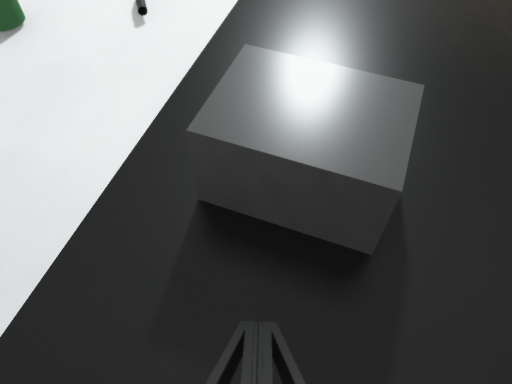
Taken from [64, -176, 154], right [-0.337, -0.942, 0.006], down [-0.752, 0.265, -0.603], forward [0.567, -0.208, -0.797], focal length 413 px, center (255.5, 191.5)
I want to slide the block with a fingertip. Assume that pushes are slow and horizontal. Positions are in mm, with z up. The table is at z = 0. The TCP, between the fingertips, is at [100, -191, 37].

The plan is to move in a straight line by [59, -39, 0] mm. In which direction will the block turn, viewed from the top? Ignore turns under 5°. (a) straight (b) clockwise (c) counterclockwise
a

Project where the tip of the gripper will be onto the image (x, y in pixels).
[301, 151]

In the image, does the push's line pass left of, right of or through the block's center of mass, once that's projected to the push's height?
Through it
